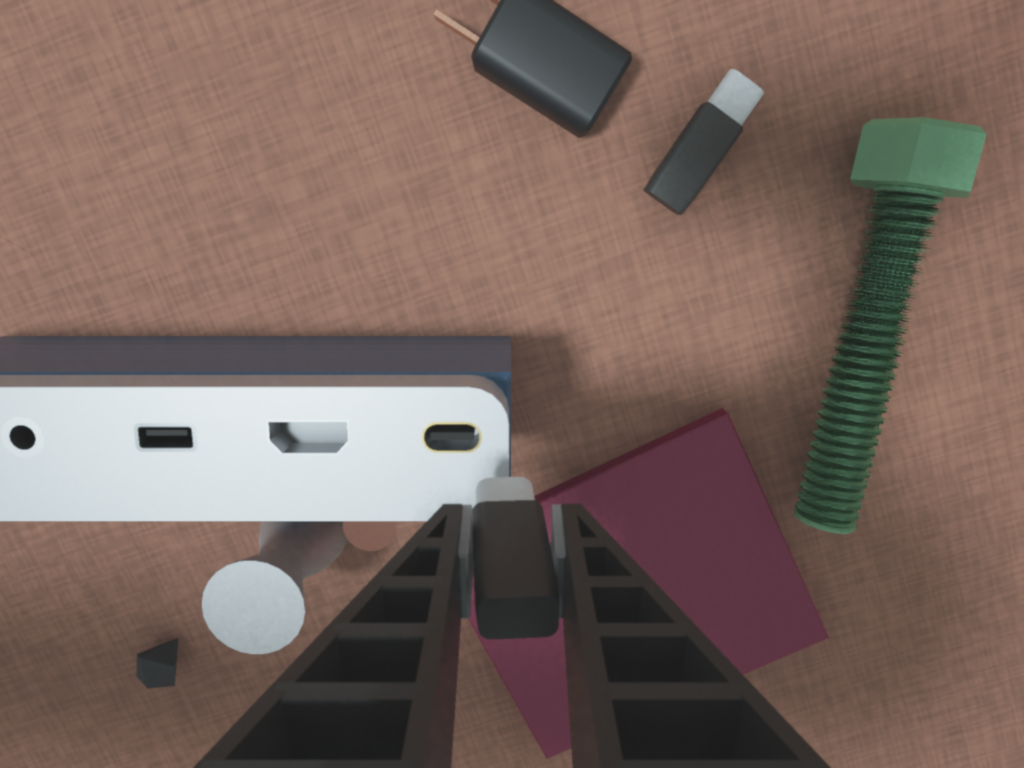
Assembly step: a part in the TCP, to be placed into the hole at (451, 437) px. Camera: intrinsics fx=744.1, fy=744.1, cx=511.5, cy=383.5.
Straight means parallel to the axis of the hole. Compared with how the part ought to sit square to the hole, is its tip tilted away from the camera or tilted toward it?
Toward it
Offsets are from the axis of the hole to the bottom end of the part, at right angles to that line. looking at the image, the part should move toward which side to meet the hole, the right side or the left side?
the left side
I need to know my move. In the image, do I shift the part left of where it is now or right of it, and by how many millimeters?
Left of it, 13.5 mm
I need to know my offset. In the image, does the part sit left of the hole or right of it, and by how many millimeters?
Right of it, 13.5 mm
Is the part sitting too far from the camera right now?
Yes
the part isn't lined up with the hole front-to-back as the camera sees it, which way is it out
back, away from the camera
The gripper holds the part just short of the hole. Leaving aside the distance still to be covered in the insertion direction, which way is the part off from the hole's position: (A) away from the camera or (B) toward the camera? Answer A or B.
A
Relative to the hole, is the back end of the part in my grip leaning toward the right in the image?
Yes
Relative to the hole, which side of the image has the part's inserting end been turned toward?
Left
